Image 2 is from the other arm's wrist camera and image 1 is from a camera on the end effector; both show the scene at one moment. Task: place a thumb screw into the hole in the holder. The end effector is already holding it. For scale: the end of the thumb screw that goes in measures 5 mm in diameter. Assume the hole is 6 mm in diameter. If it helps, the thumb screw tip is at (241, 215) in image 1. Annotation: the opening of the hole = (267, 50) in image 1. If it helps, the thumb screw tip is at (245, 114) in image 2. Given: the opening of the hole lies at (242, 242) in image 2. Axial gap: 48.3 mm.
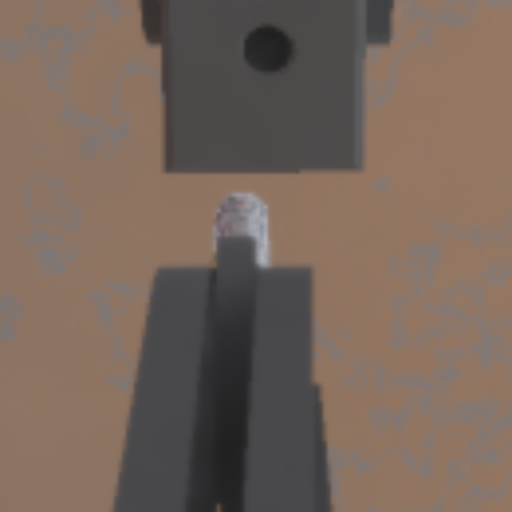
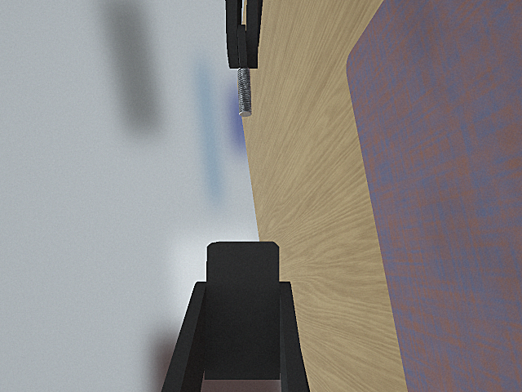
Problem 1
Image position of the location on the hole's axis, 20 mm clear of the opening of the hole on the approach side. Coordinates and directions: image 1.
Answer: (261, 113)
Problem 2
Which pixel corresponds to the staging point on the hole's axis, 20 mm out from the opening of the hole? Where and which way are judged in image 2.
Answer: (243, 188)
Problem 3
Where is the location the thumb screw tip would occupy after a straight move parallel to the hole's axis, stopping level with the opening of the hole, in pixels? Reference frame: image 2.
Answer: (244, 242)
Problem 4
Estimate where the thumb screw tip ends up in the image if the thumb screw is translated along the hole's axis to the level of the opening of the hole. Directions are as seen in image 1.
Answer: (261, 38)
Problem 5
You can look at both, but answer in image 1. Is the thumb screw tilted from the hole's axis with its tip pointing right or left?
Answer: Left
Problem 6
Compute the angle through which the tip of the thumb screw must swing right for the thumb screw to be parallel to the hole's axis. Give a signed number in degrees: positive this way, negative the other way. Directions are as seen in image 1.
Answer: 3
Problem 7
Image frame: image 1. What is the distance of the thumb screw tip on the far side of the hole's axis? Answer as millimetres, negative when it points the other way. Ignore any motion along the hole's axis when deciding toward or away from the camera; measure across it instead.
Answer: -1.6
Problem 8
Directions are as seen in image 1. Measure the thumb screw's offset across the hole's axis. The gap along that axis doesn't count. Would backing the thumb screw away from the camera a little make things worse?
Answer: No
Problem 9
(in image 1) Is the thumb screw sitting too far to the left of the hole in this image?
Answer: Yes
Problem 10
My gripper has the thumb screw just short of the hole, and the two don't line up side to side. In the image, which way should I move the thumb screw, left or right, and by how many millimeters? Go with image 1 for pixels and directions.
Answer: Right, 0.9 mm
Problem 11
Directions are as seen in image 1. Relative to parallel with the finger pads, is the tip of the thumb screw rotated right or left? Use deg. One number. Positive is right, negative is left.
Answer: -2
